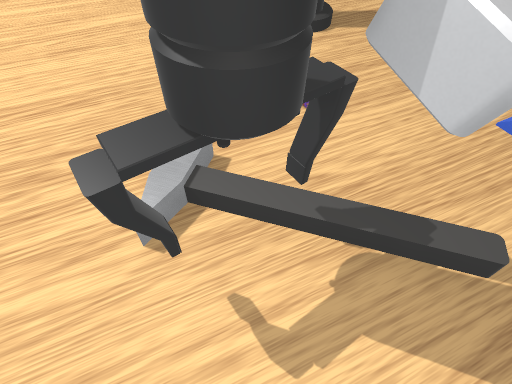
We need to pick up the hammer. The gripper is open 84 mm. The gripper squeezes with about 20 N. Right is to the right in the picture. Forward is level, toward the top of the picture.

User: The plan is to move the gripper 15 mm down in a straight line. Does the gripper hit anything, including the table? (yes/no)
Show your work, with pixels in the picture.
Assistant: Path of the gripper's tip: (239, 207) to (240, 221)
Height above the table: 54 mm to 39 mm
Nothing is in the way.
Answer: no
